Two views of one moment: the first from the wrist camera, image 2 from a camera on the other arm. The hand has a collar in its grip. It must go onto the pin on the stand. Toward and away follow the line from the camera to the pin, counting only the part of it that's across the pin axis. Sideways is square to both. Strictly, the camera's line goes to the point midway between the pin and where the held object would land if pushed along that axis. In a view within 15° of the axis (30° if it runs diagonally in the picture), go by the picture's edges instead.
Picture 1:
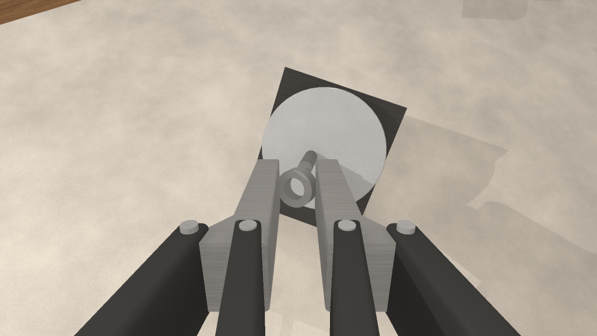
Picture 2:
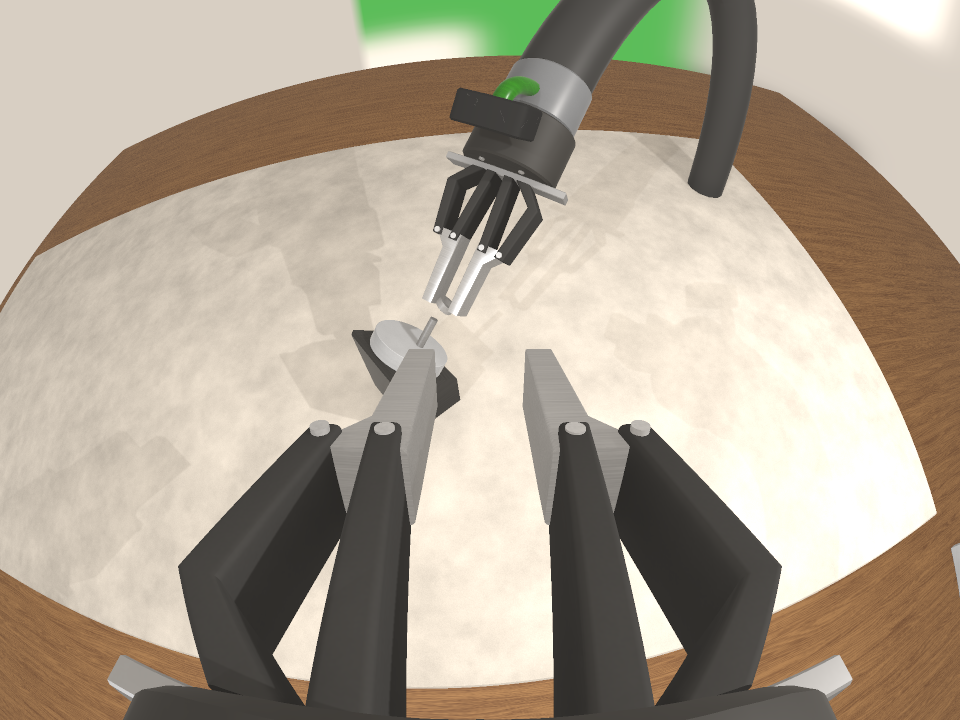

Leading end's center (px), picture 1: (300, 185)
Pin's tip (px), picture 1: (304, 168)
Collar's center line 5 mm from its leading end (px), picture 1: (295, 188)
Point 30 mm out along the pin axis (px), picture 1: (294, 188)
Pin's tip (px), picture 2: (434, 319)
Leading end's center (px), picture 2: (443, 307)
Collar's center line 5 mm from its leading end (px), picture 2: (447, 303)
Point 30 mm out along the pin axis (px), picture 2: (451, 287)
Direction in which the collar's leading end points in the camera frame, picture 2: [-0.70, 0.58, 0.42]
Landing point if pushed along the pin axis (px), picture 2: (437, 318)
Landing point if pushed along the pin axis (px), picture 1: (303, 178)
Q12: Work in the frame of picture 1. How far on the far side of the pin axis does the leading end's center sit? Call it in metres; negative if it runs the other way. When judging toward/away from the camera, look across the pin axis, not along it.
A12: 0.0045
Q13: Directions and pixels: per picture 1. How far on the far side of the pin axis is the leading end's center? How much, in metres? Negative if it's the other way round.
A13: 0.0045
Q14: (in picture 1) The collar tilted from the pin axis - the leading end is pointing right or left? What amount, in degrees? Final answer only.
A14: Right, 16°
